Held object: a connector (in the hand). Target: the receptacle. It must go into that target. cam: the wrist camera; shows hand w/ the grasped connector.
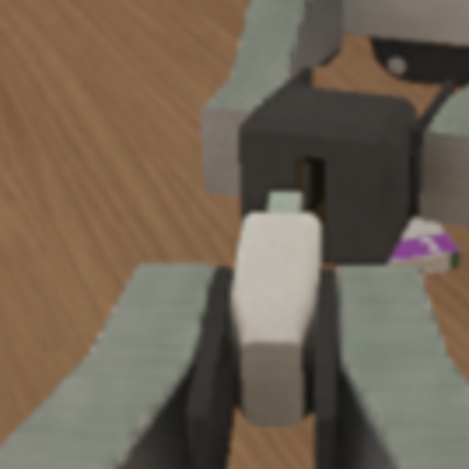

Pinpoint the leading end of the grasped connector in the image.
(286, 229)

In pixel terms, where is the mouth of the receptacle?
(309, 192)

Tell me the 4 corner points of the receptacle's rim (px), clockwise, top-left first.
(294, 154), (324, 158), (324, 228), (295, 224)

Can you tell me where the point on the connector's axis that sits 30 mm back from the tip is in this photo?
(275, 345)

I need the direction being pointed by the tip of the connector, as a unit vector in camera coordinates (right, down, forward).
[0.01, -0.44, 0.90]

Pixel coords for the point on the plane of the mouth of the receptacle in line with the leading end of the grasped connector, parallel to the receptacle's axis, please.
(336, 168)

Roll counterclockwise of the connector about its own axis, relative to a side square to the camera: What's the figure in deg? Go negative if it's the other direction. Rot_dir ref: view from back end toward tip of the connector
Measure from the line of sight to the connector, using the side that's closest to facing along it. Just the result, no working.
6

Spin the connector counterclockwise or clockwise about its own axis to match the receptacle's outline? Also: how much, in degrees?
0 deg

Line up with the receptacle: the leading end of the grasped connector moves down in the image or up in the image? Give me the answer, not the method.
down

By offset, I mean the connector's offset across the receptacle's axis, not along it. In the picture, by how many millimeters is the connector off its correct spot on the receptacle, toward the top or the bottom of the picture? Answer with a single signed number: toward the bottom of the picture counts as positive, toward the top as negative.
-5 mm

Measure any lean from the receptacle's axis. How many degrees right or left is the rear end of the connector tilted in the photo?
17° right.

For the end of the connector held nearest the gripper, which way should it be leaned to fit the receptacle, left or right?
left

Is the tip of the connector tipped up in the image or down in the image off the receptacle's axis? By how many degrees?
up, 1 deg

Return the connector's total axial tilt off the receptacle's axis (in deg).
17 deg
